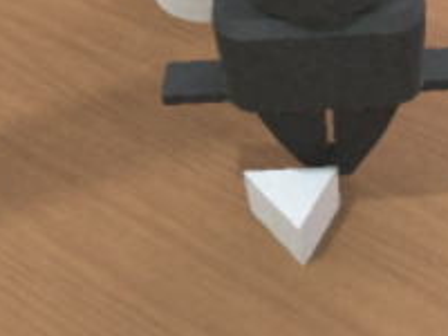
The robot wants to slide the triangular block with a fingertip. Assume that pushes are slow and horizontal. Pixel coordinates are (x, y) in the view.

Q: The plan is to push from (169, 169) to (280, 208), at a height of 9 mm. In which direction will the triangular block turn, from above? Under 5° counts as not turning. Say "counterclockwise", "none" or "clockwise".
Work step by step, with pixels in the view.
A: In the view, it goes mostly right.
The center of mass is at (295, 208). Projected to the push's height, it's at (296, 214).
The push's line passes through the center of mass.
Pushing right, through the center of mass, slides it with almost no turn.
Answer: none
